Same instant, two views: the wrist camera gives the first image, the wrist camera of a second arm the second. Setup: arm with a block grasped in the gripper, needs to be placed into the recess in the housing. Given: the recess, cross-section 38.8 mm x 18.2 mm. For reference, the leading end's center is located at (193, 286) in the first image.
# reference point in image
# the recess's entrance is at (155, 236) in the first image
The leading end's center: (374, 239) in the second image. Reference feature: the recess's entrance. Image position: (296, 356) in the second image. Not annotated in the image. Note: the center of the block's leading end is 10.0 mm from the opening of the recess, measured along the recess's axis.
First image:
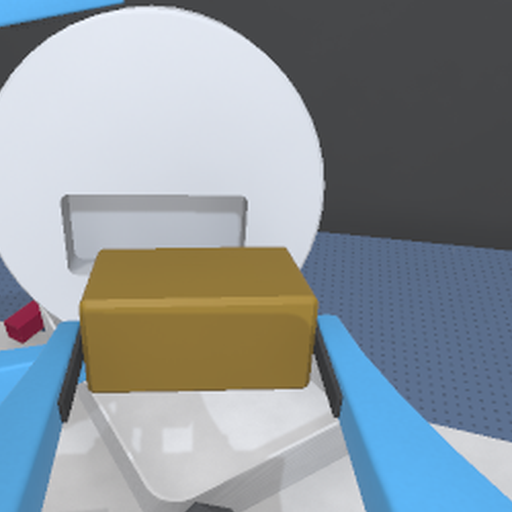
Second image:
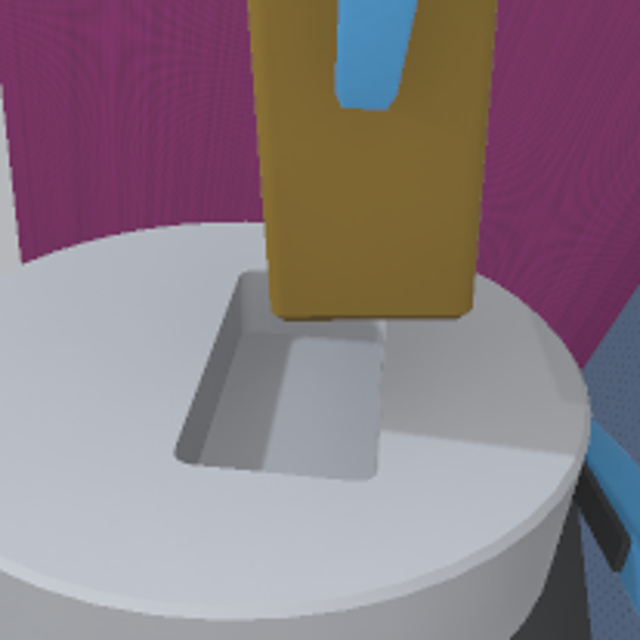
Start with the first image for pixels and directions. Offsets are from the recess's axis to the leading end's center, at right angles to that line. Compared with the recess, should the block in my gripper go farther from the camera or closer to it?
It should go closer to the camera.
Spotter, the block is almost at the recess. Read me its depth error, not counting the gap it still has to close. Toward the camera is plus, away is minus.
-6.6 mm
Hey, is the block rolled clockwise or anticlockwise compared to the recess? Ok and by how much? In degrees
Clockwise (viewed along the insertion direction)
anticlockwise, 1 degree
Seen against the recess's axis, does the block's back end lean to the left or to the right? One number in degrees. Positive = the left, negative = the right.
-1
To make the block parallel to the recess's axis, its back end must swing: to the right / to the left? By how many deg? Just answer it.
left, 1 degree
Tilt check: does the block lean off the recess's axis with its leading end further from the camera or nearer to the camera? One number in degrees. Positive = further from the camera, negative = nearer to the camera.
5
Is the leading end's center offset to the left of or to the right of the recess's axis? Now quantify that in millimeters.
right, 8.3 mm
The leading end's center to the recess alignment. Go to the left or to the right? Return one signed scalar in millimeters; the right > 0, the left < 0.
-8.3
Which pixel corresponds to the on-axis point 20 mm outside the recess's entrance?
(150, 278)
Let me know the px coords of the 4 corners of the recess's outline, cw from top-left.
(59, 194), (248, 195), (242, 275), (68, 274)
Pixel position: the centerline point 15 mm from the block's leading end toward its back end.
(196, 318)
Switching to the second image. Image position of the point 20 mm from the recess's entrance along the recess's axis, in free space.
(304, 167)
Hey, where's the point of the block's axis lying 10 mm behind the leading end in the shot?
(374, 141)
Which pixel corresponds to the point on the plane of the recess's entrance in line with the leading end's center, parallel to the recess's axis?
(366, 323)
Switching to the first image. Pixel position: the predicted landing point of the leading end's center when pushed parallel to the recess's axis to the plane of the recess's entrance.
(192, 266)
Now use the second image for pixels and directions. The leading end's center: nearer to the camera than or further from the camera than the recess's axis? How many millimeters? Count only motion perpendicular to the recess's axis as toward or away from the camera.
further, 7.8 mm
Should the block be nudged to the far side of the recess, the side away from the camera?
No
